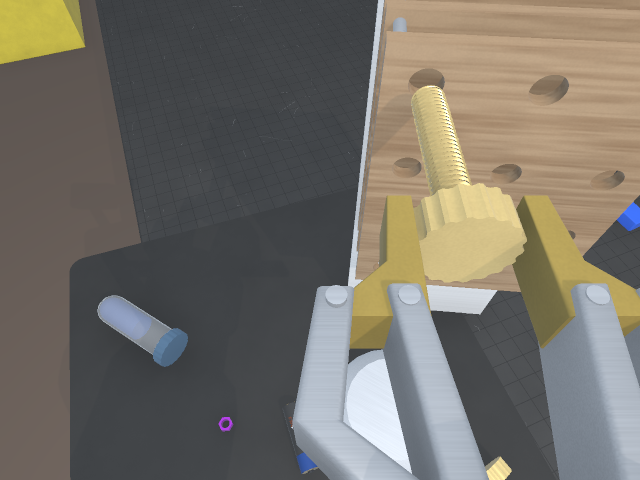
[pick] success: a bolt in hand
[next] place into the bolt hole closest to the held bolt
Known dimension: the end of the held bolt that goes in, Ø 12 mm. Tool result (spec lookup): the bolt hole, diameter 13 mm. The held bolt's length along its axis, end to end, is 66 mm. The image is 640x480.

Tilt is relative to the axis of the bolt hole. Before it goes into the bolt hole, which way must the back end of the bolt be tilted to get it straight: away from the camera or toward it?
The back end must be tilted 2° away from the camera.
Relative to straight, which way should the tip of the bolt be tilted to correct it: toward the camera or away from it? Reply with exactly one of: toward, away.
toward
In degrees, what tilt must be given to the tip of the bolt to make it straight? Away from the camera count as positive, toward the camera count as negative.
-2°
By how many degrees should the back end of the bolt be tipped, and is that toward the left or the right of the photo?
6°, toward the left.
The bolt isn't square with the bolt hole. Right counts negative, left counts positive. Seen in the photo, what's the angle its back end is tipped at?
-6°
